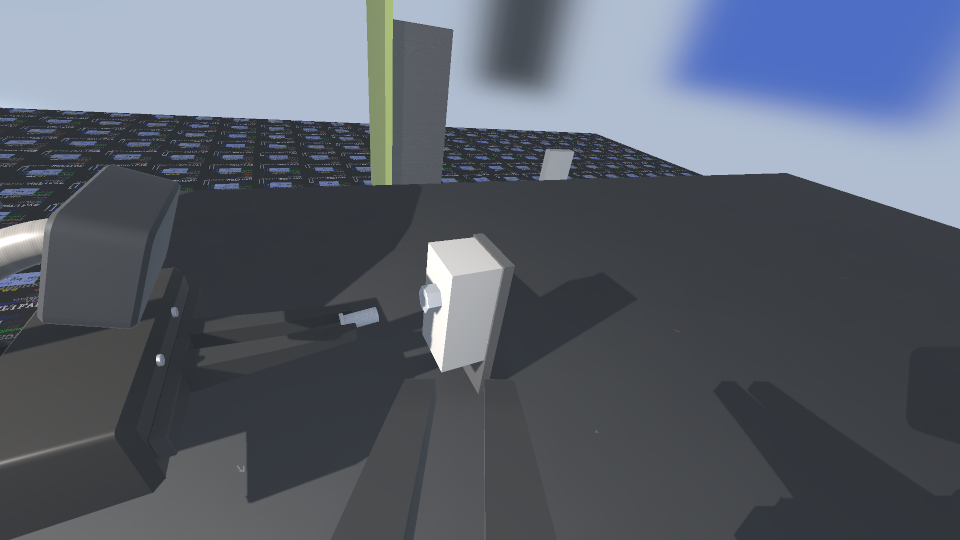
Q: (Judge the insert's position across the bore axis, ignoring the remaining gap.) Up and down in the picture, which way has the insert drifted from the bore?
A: Down
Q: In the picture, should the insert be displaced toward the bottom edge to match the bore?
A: No
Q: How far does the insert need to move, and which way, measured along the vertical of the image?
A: 3 mm toward the top
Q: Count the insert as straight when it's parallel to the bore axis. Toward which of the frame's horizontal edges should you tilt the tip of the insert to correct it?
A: Toward the bottom edge
